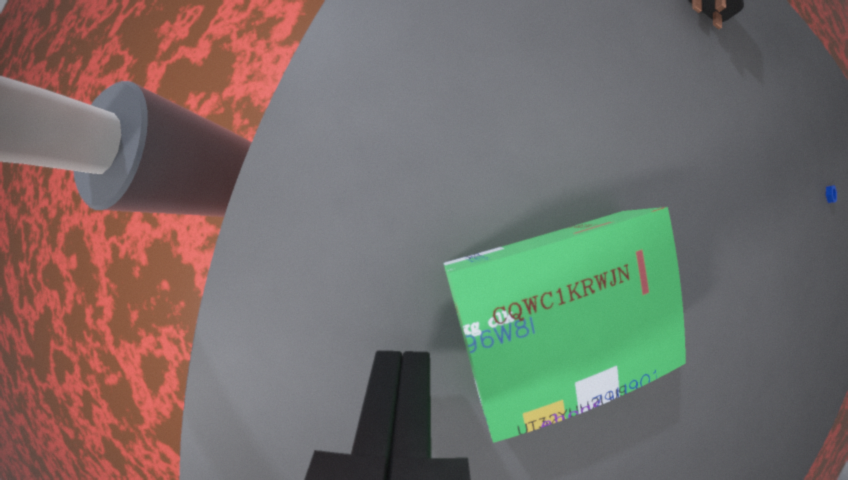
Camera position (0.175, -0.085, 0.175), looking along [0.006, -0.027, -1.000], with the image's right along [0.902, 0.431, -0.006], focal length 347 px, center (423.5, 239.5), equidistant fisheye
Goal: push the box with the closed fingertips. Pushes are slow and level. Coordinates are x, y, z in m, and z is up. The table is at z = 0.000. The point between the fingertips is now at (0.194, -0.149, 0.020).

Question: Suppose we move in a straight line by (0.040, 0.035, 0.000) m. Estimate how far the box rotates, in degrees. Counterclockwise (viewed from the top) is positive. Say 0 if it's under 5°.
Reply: 0
